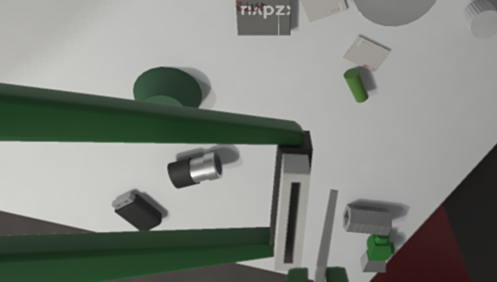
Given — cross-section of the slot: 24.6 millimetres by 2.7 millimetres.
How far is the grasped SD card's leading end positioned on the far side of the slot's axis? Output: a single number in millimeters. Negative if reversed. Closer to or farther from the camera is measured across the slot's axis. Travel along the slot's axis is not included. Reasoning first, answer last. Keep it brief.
Leading end at (328, 227), slot at (292, 223)
Gap along the axis ≈ 1.3 mm
Pushed straight in, it lands at (328, 225)
Its miss has a component of 7.1 px away from the camera
Scale that way ≈ 3.27 px/mm
Offset = 7.1 / 3.27 = 2.2 mm
Final answer: 2.2
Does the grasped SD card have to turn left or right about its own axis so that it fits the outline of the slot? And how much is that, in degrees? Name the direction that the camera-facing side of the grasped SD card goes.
Left, 1 degree
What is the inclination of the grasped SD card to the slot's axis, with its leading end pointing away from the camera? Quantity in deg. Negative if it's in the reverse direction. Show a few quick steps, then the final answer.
If it were straight, the grasped SD card would be seen about 31° from end-on
It's seen about 34° from end-on
Its back end leans 34 - 31 = 3° away from the camera, so its leading end points toward the camera
Final answer: -3
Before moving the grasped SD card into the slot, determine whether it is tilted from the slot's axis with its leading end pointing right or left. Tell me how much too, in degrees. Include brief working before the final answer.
Leading end at (328, 227)
20 mm back along its center line: (320, 276)
If it were straight, that would be at (337, 272)
The difference has a component of 16.9 px left
At about 4.24 px/mm, that's 16.9 / 4.24 = 4.0 mm
Its back end leans asin(4.0 / 20) = 12° that way, so its leading end points right
Final answer: Right, 12 degrees
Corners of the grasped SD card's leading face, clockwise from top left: (330, 188), (338, 189), (327, 265), (319, 263)
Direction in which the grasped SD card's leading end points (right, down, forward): [0.08, -0.27, 0.96]
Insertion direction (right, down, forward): [-0.12, -0.21, 0.97]
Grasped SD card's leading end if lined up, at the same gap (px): (292, 225)
